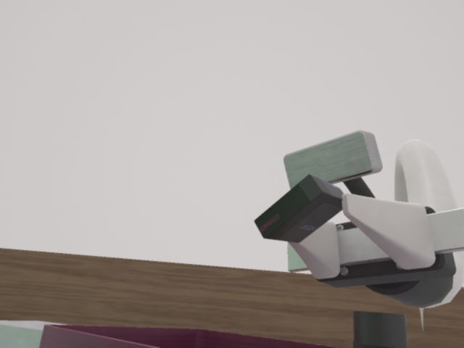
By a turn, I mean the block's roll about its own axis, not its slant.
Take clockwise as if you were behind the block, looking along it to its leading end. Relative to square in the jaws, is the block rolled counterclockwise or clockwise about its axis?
clockwise
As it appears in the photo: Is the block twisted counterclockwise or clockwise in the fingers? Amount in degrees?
counterclockwise, 26°
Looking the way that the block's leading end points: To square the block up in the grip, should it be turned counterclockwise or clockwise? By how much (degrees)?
counterclockwise, 26°
